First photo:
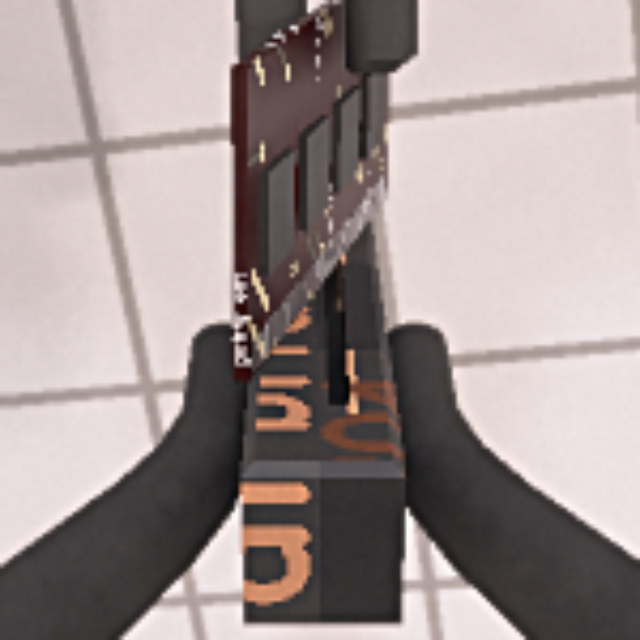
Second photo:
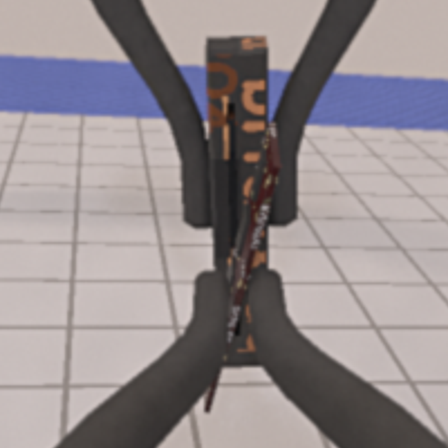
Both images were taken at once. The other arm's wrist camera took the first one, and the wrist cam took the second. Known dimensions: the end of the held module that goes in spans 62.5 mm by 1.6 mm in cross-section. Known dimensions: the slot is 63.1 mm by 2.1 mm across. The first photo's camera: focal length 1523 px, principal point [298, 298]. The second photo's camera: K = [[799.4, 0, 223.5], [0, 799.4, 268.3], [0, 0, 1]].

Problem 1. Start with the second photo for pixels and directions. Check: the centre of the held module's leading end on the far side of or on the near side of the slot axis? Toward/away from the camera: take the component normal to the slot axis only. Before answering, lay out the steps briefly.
The second photo: leading end at [239, 239], slot at [233, 227]
The first photo: leading end at [322, 275], slot at [333, 287]
Let g be the gap along the axis, d the offset away from the second photo's camera, and s the offset to the right in the second photo
s ≈ 1.3 mm
In the second photo it looks 3.0 mm out along the axis: 0.4 g + 0.92 d - 0.01 s = 3.0
In the first photo it looks 1.4 mm out along the axis: 0.94 g + 0.35 d - 0.01 s = 1.4
Solving: g = 0.3 mm, d = 3.1 mm
So: Far side
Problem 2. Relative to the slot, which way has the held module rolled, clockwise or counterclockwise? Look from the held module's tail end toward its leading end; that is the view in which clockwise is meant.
Clockwise
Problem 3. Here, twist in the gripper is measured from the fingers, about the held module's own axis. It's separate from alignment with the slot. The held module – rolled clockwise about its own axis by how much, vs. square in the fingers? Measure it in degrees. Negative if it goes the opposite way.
15
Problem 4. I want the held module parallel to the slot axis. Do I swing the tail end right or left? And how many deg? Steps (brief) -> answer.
Leading end at [239, 239]
30 mm back along its center line: [239, 297]
If it were straight, that would be at [240, 297]
The difference has a component of 1.7 px left
At about 4.6 px/mm, that's 1.7 / 4.6 = 0.4 mm
Its tail end leans asin(0.4 / 30) = 1° that way, so its leading end points right
So: 1 degree right
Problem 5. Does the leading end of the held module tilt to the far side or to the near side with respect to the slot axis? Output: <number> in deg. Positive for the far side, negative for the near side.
0
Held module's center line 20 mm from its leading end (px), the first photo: [325, 105]
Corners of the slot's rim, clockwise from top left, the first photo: [321, 204], [337, 204], [350, 403], [328, 403]
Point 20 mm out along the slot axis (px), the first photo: [334, 115]
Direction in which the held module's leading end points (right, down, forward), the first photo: [-0.01, 0.93, 0.36]
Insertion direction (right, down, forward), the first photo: [0.00, 0.93, 0.36]
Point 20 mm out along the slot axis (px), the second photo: [234, 263]
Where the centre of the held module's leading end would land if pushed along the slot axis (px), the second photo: [239, 239]
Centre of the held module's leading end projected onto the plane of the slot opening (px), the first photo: [322, 277]
